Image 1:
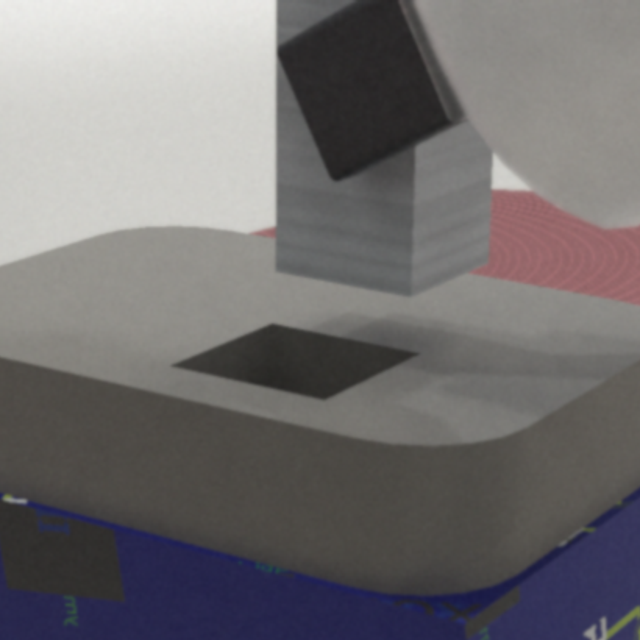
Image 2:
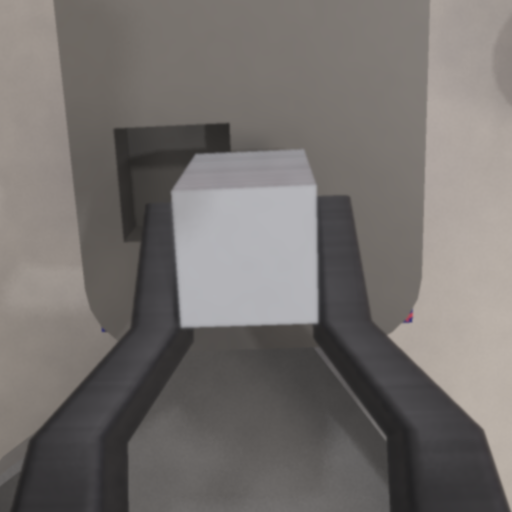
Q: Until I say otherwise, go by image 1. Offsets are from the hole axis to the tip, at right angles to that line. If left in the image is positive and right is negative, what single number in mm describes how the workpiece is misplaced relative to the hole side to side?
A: -9.0 mm
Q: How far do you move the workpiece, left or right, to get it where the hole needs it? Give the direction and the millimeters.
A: 9.0 mm left
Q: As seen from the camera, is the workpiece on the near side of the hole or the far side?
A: far
